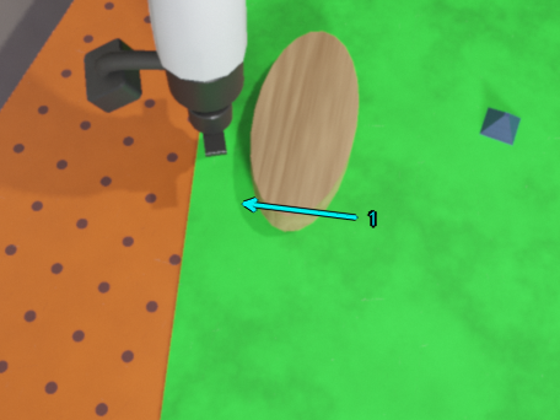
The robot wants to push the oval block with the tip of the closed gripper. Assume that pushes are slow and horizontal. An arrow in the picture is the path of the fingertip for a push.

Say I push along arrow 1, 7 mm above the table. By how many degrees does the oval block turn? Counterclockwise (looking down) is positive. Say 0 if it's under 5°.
-34
